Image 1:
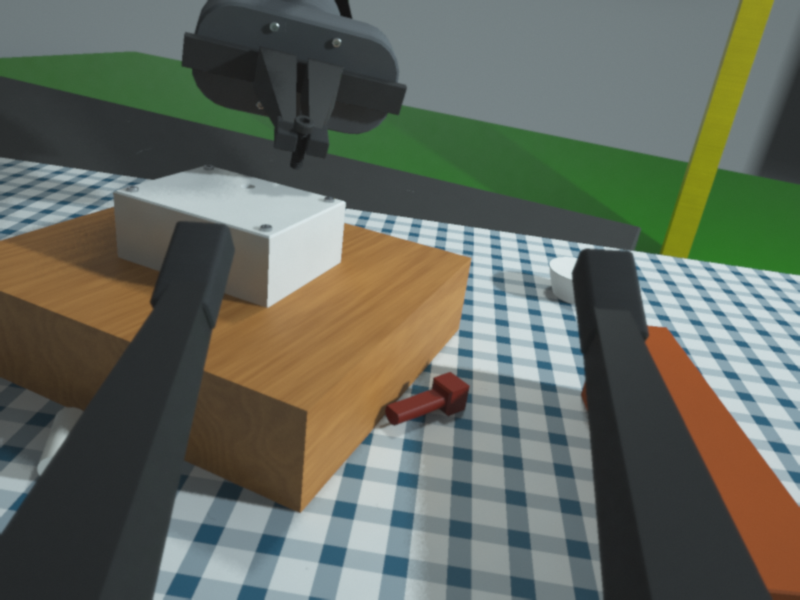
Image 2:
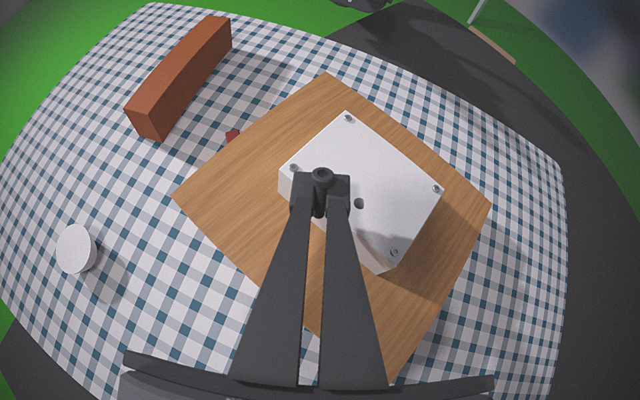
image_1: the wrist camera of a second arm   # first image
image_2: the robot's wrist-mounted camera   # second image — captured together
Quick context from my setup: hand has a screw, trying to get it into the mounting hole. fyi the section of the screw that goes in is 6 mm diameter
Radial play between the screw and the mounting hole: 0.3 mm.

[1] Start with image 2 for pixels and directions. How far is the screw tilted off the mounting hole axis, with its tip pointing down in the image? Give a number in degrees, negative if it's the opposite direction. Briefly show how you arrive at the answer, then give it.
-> Tip at (318, 214)
20 mm back along its center line: (321, 183)
If it were straight, that would be at (325, 197)
The difference has a component of 15.7 px up in the image
At about 2.24 px/mm, that's 15.7 / 2.24 = 7.0 mm
Its top leans asin(7.0 / 20) = 20° that way, so its tip points down in the image
So: 20
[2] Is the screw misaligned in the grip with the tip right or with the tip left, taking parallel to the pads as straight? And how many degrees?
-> left, 2°
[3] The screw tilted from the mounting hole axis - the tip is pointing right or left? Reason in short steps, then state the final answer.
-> Tip at (318, 214)
20 mm back along its center line: (321, 183)
If it were straight, that would be at (325, 197)
The difference has a component of 3.4 px left
At about 2.43 px/mm, that's 3.4 / 2.43 = 1.4 mm
Its top leans asin(1.4 / 20) = 4° that way, so its tip points right
So: right
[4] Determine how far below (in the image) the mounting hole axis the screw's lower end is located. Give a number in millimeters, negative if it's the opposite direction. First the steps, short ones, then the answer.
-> Tip at (318, 214), mounting hole at (359, 203)
Gap along the axis ≈ 7.7 mm
Pushed straight in, it lands at (316, 219)
Its miss has a component of 18.5 px down in the image
Scale that way ≈ 1.86 px/mm
Offset = 18.5 / 1.86 = 9.9 mm
So: 9.9
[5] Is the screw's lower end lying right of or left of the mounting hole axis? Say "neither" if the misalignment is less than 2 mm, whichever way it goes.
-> left
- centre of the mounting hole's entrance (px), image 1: (248, 186)
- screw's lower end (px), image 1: (295, 166)
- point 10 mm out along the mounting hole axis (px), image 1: (248, 165)
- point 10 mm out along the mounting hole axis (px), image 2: (365, 195)
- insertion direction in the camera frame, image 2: [-0.16, 0.38, 0.91]
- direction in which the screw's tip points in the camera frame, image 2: [-0.08, 0.68, 0.73]
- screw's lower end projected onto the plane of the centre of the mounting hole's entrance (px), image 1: (295, 182)
